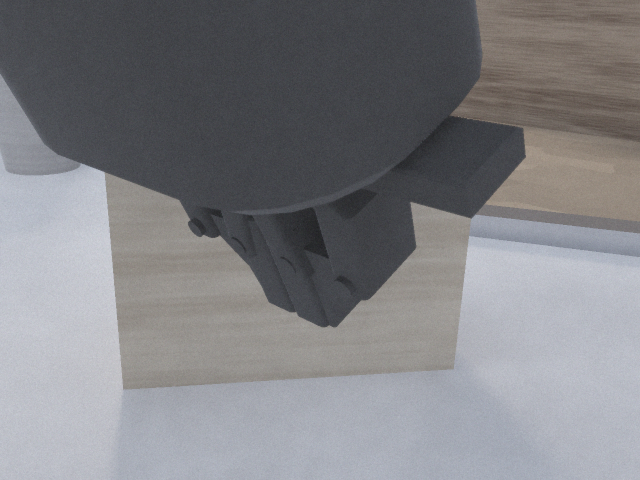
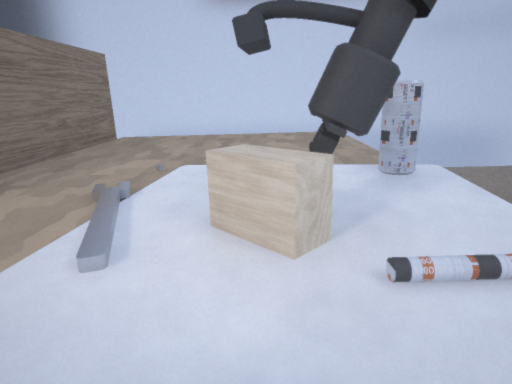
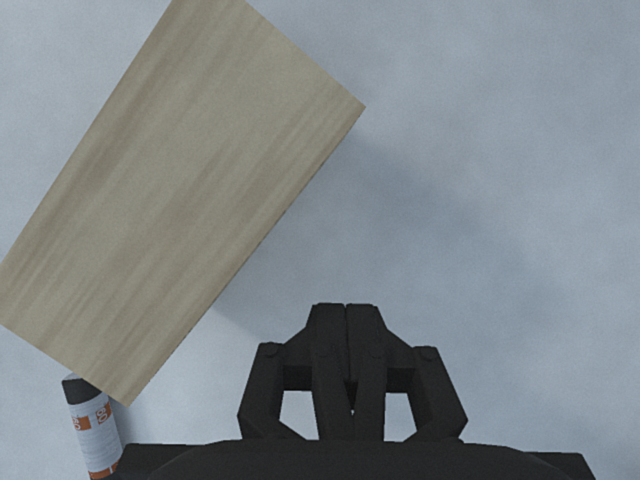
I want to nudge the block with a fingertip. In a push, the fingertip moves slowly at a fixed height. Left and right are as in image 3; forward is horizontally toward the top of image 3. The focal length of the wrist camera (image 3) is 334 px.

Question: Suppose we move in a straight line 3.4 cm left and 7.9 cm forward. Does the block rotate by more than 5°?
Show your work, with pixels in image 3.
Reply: The push goes from (343, 318) to (235, 78).
In image 3, it goes mostly up.
The center of mass is at (206, 200). Projected to the push's height, it's at (195, 203).
The push's line passes right of the center of mass.
Pushing up, right of the center of mass, turns it counterclockwise.
Answer: Yes.
